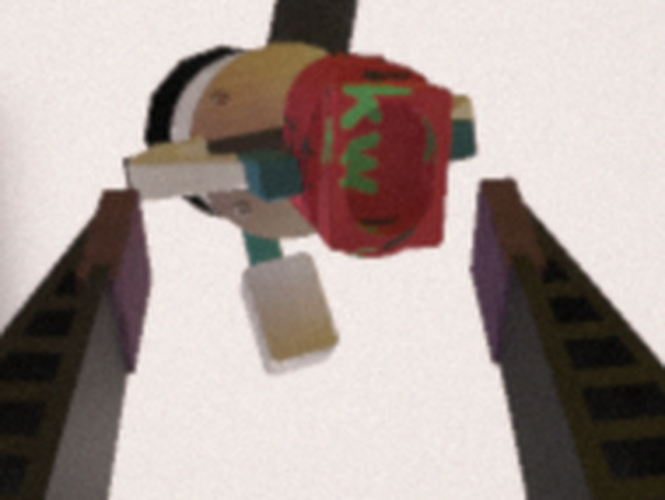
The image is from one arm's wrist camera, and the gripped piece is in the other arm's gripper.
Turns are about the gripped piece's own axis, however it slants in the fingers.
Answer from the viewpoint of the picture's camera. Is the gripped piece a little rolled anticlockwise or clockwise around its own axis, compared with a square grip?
Clockwise
